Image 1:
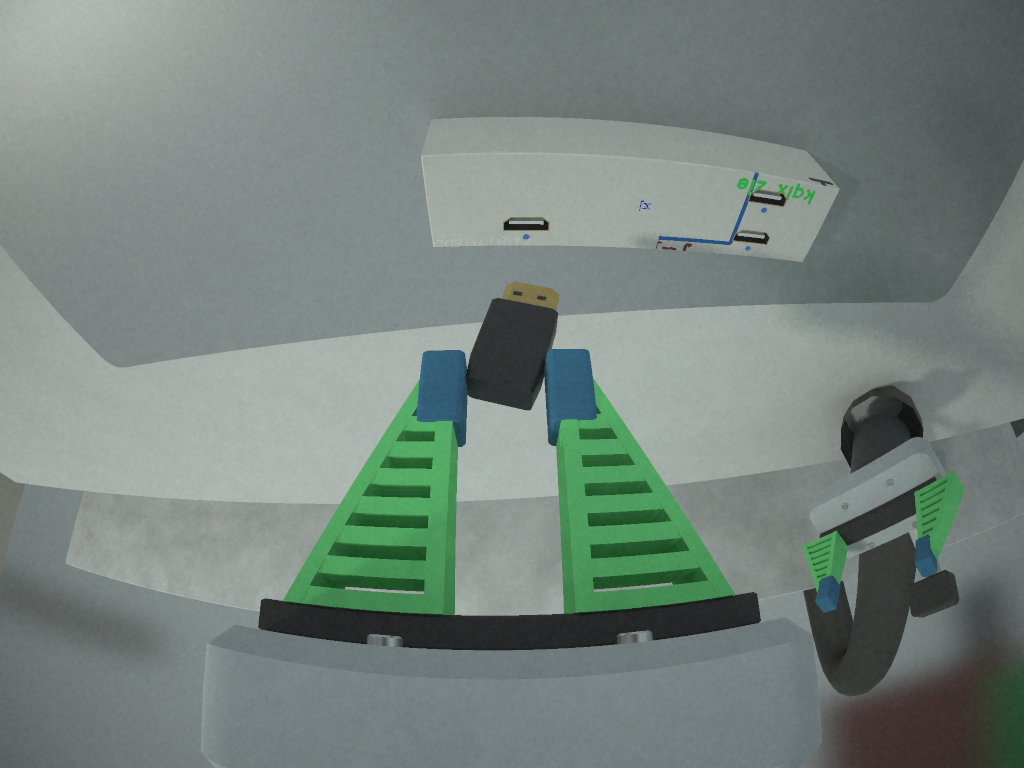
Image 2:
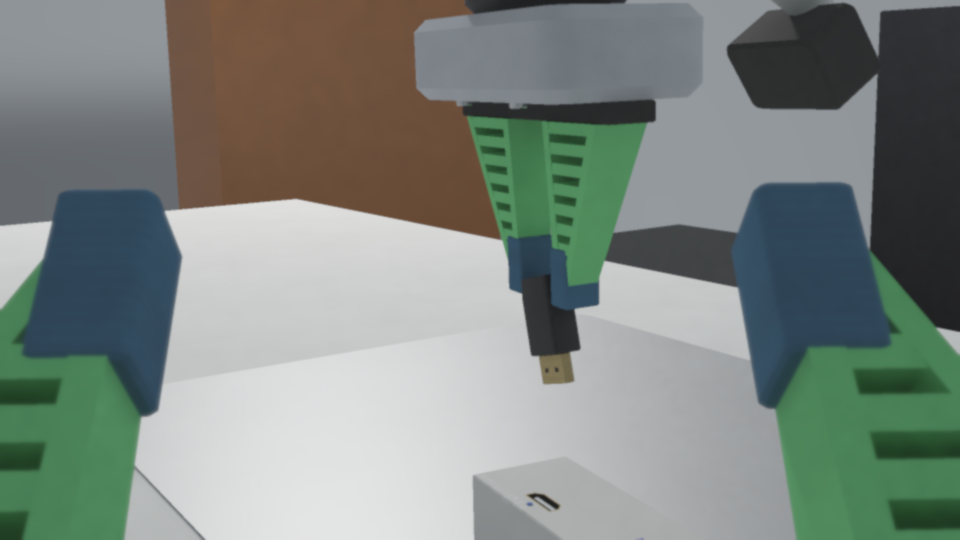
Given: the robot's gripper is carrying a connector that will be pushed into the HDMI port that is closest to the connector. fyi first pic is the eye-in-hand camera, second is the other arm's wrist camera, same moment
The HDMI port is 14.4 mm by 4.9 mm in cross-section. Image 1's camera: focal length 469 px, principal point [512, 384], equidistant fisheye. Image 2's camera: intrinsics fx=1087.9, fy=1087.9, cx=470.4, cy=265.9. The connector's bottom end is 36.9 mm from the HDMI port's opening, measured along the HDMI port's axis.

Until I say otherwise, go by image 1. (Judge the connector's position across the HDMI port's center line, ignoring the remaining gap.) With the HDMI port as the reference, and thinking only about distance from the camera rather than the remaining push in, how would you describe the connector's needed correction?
Further from the camera
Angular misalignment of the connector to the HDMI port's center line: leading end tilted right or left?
right
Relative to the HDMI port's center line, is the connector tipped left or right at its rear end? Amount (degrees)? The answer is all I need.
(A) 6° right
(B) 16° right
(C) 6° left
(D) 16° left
D
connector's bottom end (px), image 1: [533, 290]
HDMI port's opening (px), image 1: [526, 223]
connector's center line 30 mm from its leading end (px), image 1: [502, 383]
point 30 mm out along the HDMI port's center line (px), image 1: [530, 287]
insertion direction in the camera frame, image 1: [-0.01, -0.83, 0.56]
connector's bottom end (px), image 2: [560, 383]
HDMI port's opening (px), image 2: [544, 501]
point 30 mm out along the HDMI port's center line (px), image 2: [543, 407]
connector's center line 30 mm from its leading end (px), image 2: [545, 285]
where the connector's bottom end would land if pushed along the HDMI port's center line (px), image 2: [561, 498]
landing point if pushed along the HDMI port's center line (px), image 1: [527, 209]
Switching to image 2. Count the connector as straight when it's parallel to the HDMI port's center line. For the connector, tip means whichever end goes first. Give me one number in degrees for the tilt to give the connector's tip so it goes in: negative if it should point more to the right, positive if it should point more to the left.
+8°
